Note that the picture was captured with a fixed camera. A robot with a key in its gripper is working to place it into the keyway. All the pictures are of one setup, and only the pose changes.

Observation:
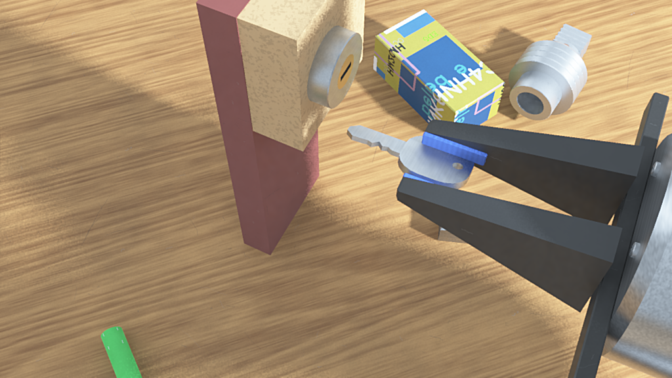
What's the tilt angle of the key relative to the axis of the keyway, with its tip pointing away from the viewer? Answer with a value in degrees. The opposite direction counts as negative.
-2
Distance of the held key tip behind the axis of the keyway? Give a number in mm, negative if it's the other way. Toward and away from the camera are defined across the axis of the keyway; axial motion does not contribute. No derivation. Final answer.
-16.7
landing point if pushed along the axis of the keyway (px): [314, 116]
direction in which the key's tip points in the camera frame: [-0.91, -0.35, 0.21]

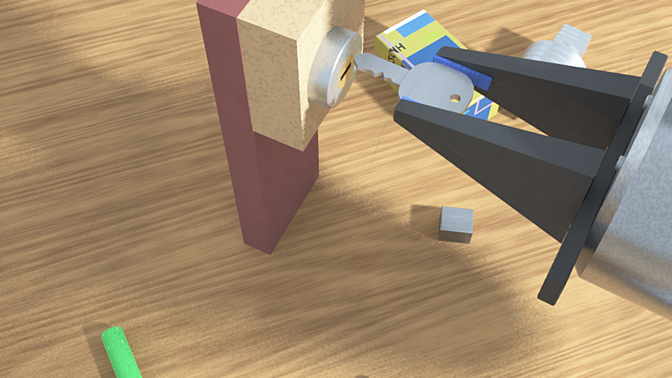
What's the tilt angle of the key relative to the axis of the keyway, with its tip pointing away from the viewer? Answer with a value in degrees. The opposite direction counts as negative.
+2
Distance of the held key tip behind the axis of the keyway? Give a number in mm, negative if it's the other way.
-1.8
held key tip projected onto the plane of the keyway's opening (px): [349, 56]
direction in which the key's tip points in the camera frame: [-0.87, -0.42, 0.27]

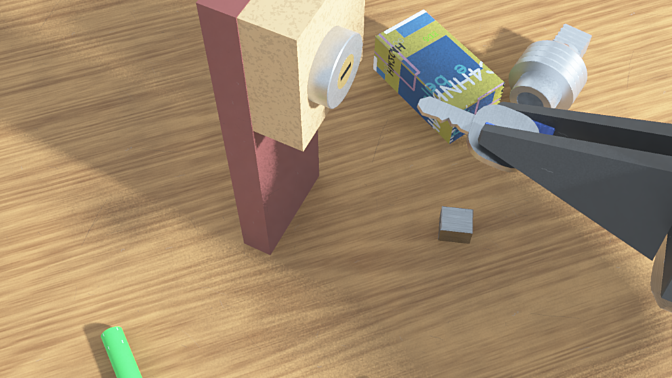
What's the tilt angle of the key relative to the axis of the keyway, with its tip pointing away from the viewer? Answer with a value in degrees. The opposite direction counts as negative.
-9
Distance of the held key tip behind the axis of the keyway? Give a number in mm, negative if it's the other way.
+0.2
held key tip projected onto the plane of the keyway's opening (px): [344, 74]
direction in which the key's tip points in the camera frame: [-0.92, -0.39, 0.08]

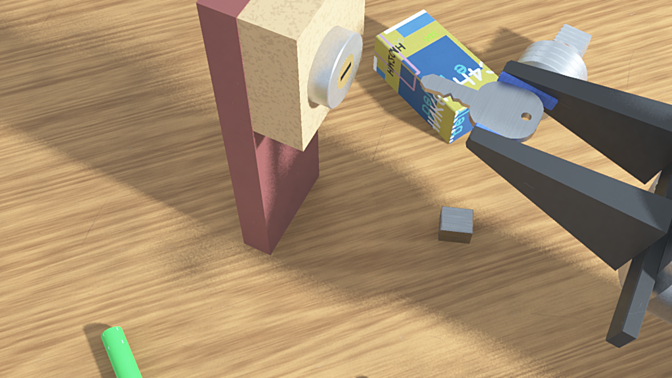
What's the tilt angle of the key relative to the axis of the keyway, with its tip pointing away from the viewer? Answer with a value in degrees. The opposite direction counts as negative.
0
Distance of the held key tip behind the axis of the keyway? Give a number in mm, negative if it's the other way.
+5.6
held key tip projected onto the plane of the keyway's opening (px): [355, 55]
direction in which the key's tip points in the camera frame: [-0.89, -0.38, 0.24]

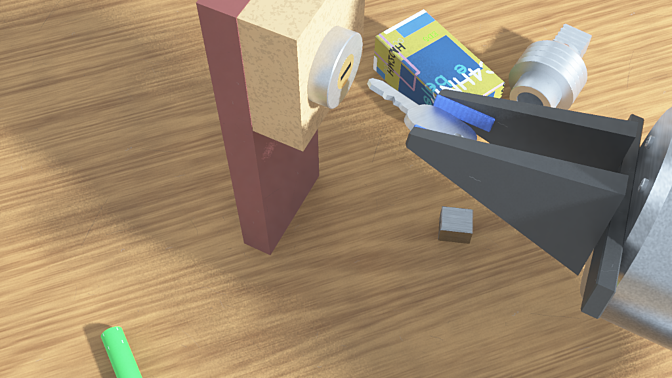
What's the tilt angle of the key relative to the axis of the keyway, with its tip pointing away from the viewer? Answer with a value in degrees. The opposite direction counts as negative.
+9
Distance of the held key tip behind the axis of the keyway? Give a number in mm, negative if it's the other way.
+0.2
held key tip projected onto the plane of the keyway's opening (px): [345, 71]
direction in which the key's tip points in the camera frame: [-0.75, -0.56, 0.35]

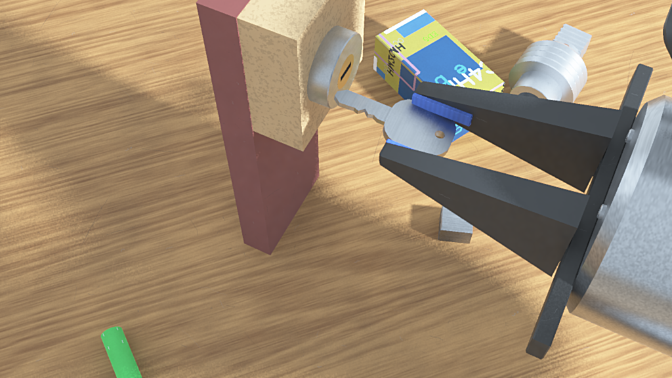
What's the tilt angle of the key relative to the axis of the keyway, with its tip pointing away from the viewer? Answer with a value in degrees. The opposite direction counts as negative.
-7
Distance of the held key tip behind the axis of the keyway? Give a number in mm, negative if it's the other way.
-8.6
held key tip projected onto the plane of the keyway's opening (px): [330, 93]
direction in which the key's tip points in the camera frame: [-0.92, -0.39, 0.12]

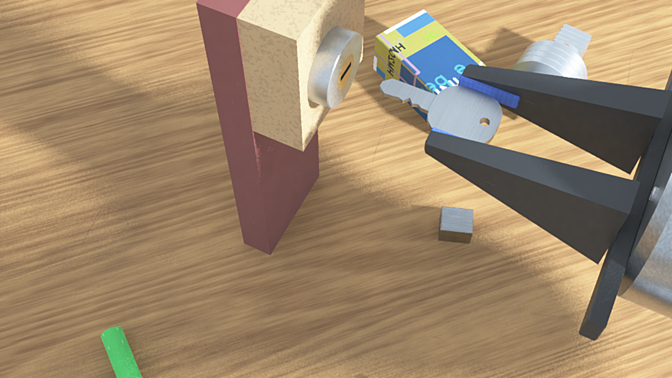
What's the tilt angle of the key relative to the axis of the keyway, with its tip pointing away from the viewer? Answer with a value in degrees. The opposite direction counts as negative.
0
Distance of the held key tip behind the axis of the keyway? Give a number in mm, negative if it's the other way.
0.0
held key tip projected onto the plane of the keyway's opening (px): [345, 71]
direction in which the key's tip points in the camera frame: [-0.89, -0.38, 0.24]

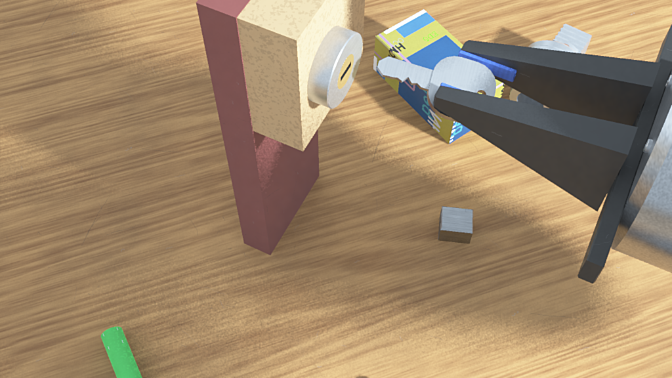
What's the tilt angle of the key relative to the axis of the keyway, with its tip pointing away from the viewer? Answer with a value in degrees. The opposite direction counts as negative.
-17
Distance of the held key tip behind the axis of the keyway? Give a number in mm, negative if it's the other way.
+5.1
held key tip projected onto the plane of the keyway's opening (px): [355, 56]
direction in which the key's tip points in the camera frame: [-0.96, -0.28, -0.04]
